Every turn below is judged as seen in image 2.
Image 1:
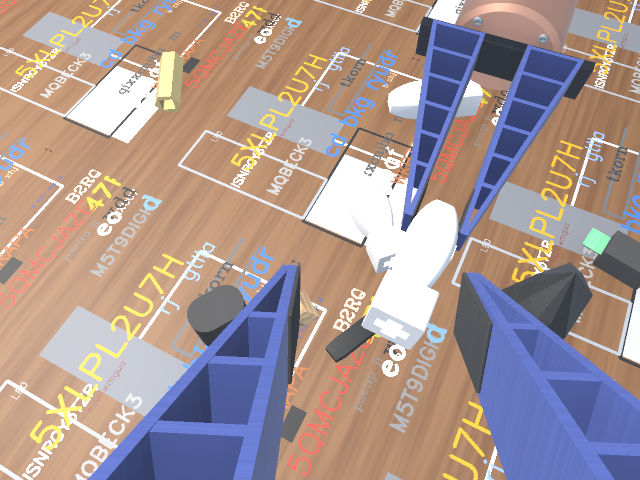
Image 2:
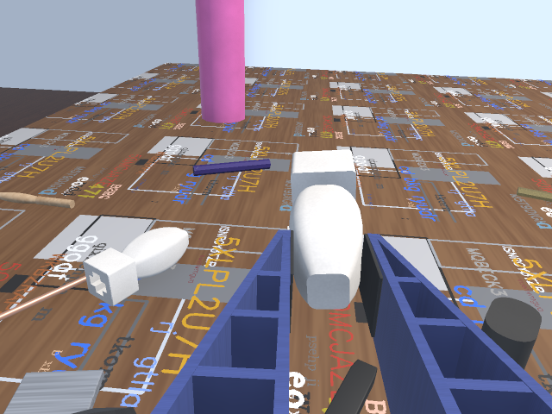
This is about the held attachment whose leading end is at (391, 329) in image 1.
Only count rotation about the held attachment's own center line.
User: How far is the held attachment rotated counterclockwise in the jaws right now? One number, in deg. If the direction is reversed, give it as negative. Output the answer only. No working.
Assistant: 6
